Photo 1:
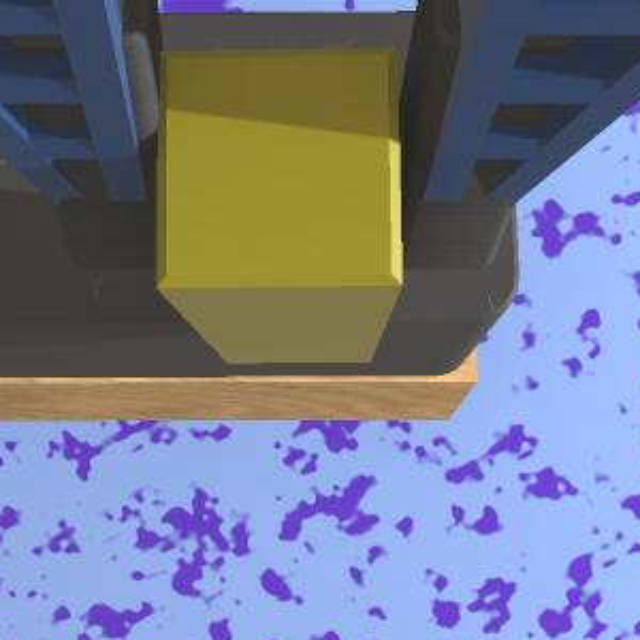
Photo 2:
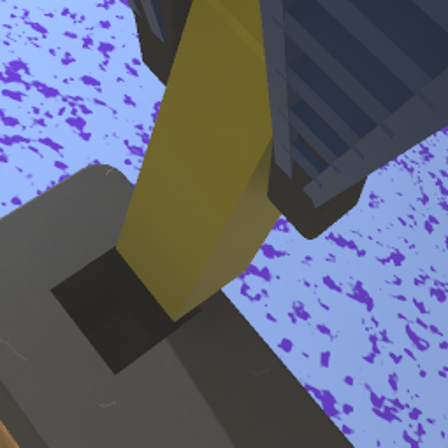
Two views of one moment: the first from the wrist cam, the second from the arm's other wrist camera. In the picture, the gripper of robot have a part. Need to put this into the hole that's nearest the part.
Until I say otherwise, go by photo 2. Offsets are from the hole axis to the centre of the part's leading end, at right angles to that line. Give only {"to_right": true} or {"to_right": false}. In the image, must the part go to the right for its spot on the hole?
{"to_right": false}

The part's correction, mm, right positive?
-9 mm

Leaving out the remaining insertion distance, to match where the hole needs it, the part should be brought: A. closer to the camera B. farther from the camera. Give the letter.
A

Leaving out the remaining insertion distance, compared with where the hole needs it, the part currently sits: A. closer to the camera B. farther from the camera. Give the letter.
B

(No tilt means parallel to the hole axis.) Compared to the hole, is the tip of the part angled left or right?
Left.

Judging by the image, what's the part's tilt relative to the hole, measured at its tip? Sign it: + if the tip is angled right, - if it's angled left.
-5.1°

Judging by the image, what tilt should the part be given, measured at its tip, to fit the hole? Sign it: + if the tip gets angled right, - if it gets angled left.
5.1°

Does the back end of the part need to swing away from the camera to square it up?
No
